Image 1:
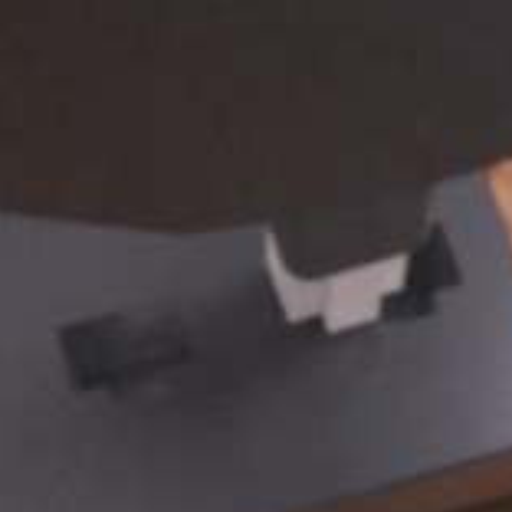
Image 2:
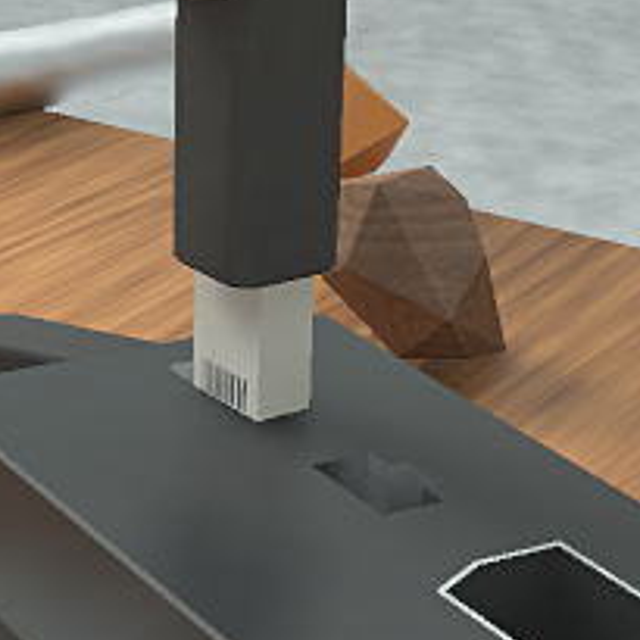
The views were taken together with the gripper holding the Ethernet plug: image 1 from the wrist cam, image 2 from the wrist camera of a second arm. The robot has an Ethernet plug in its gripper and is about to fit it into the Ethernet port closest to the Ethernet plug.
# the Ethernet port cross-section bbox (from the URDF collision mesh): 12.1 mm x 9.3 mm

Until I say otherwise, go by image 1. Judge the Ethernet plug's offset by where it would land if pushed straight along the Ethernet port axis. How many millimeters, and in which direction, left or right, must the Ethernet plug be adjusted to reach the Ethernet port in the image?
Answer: 5.9 mm, right
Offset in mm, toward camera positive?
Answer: 1.3 mm
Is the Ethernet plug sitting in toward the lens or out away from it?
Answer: in
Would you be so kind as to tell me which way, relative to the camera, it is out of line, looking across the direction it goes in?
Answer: Toward the camera
